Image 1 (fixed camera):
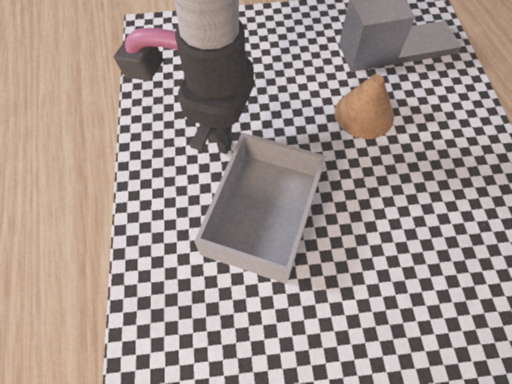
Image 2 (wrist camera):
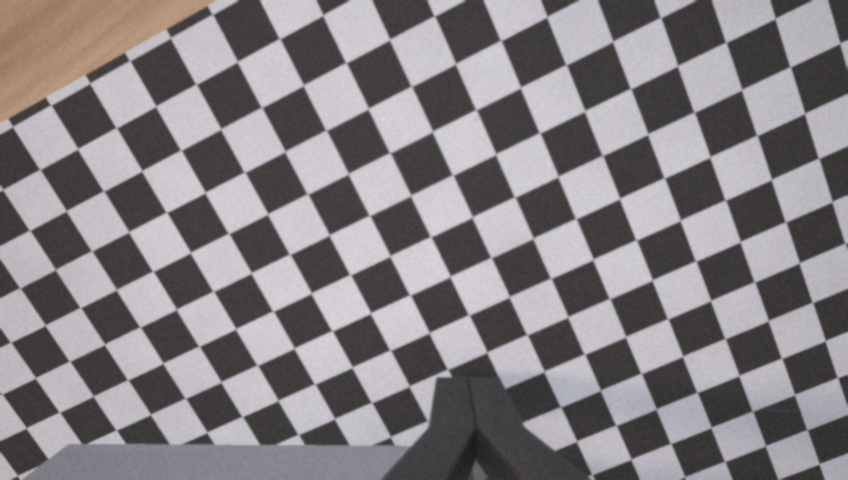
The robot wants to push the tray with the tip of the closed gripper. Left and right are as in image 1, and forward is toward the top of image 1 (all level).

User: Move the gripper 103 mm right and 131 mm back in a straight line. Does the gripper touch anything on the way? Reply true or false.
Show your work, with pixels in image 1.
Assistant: Path of the gripper's tip: [225, 147] to [329, 263]
Height above the table: 4 mm to 4 mm
After 18 mm, a finger hits the tray at [241, 135].
Answer: true
